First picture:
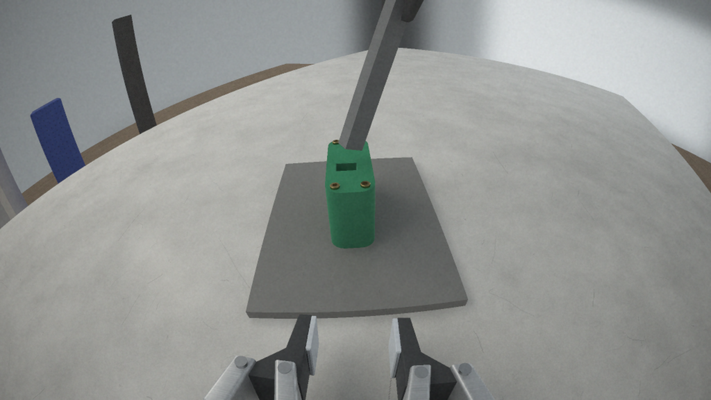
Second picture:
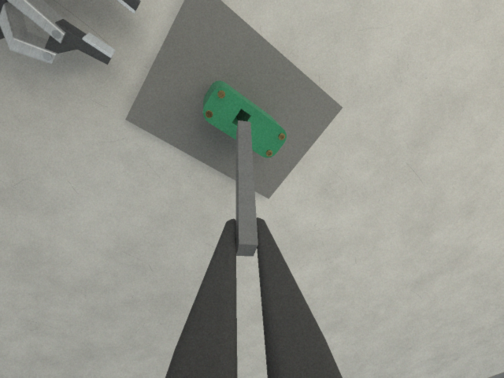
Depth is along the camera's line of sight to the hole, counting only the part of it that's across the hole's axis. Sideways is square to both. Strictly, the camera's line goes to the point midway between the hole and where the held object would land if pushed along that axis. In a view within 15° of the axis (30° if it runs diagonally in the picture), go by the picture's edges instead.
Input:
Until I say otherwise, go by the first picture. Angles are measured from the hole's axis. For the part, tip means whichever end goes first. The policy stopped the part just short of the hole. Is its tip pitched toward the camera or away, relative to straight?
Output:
Its tip is pitched toward the camera.

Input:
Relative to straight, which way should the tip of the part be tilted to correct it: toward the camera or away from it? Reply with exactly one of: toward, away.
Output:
away

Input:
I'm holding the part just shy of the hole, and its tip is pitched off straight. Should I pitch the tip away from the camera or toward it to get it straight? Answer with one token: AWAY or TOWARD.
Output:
AWAY

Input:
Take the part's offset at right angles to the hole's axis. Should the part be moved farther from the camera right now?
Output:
No

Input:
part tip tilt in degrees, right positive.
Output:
-20

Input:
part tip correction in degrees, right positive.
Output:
20

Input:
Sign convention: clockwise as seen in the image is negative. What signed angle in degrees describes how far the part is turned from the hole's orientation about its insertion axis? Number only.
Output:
28

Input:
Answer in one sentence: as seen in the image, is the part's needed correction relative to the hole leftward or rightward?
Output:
Its needed correction is leftward.

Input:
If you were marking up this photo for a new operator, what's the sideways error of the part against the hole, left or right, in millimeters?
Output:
Right, 2.7 mm

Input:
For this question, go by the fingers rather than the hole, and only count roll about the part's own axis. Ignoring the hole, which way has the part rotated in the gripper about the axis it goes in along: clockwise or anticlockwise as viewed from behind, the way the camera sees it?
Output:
clockwise

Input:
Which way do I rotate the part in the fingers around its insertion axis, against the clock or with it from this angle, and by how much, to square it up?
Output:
Against the clock, 10°

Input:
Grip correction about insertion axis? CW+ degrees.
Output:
-10°
